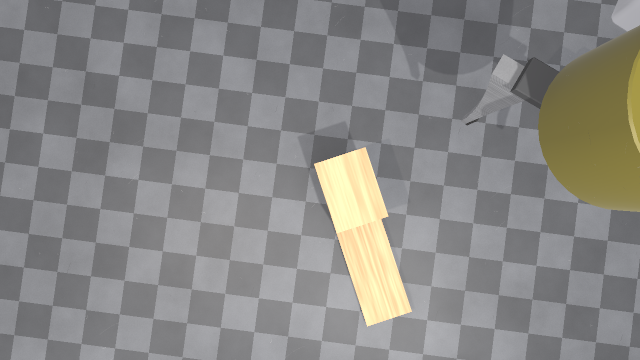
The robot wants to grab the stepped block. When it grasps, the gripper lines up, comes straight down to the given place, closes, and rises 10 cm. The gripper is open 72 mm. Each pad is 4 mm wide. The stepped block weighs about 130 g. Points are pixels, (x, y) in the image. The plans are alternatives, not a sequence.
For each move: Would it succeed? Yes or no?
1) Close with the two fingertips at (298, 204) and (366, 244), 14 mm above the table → No
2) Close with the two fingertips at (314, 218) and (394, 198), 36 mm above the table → Yes
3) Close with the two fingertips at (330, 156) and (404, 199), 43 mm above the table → No
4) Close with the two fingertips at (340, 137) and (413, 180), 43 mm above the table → No
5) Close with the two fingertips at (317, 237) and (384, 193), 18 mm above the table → Yes
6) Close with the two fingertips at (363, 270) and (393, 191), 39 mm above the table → No
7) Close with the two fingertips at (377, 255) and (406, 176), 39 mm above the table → No
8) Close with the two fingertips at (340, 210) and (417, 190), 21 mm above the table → No
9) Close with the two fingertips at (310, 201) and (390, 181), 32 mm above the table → Yes
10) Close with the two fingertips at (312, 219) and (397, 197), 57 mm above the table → Yes
